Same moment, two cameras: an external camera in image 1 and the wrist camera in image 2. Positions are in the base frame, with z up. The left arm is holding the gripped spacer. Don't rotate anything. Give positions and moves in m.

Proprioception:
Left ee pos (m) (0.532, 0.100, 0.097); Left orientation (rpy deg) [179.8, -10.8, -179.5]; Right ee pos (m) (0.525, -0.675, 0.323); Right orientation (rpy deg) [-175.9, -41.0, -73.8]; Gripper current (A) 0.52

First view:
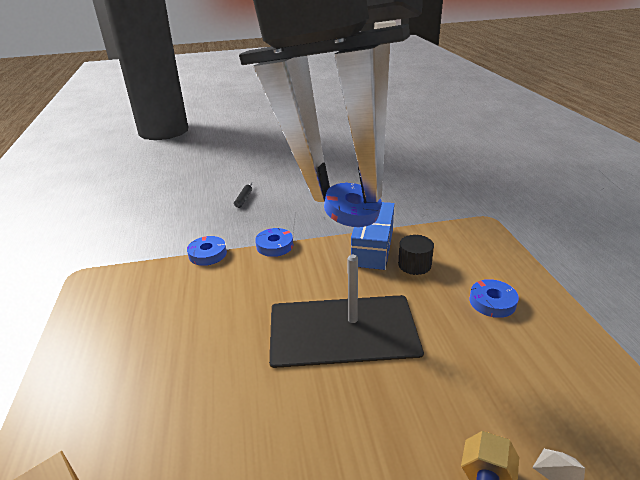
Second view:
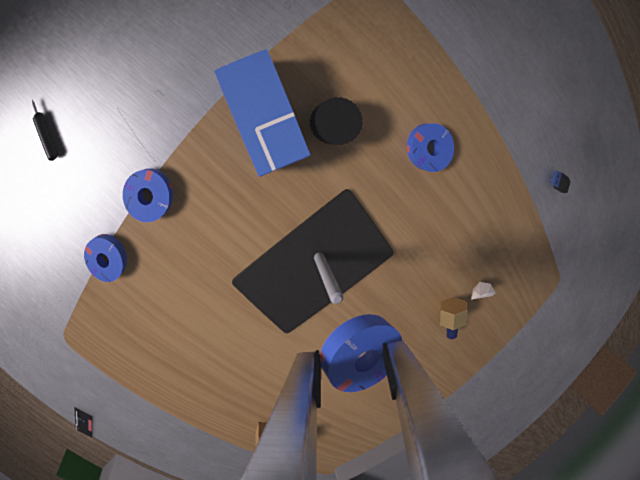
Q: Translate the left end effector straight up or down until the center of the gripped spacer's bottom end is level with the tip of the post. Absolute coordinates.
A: (0.532, 0.100, 0.062)
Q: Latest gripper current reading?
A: 0.52 A
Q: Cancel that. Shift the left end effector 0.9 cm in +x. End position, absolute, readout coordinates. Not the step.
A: (0.541, 0.100, 0.097)
